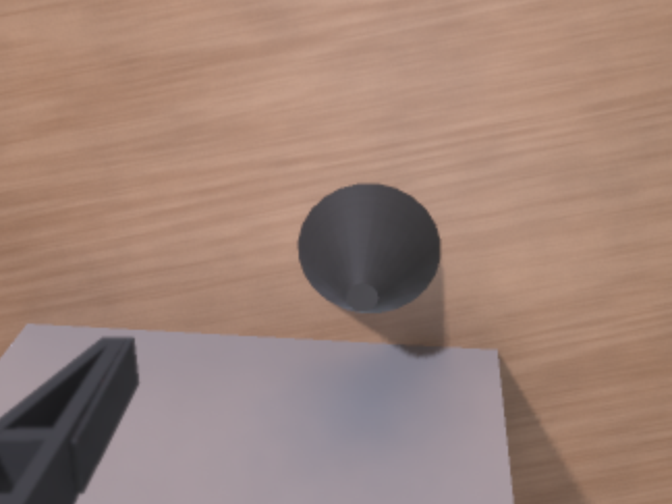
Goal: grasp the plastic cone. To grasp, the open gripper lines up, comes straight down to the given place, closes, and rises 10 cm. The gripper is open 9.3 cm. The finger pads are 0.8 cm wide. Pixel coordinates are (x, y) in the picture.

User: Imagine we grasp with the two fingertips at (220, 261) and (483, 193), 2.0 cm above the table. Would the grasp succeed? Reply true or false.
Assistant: false
